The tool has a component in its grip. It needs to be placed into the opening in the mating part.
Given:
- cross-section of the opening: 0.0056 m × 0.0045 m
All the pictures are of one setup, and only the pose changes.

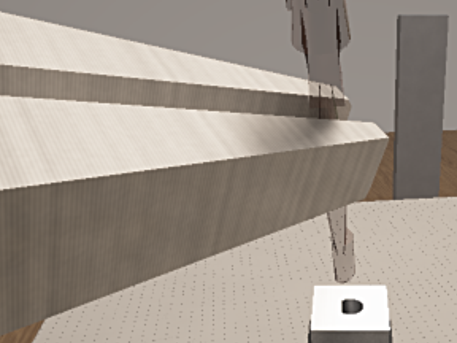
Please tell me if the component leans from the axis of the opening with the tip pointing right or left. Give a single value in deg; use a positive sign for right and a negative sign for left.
3

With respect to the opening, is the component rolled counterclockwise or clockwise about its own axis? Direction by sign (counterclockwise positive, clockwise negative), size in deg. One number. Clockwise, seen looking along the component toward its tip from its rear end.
3

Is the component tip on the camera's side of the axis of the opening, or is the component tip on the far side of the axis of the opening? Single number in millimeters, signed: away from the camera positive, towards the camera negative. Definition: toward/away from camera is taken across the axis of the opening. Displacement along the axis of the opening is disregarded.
-0.8

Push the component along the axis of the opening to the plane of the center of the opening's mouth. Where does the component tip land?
(342, 309)

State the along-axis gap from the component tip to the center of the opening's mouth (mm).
7.8 mm

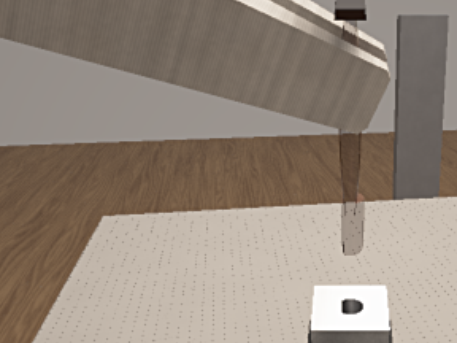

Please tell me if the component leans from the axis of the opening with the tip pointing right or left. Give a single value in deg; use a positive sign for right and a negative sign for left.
0

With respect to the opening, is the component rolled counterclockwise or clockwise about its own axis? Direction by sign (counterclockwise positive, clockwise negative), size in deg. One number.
0

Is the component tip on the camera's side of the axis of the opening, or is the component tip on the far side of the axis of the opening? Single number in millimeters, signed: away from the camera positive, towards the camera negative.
0.0

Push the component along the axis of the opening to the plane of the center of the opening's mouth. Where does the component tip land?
(350, 306)

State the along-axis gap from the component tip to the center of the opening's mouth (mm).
12.6 mm
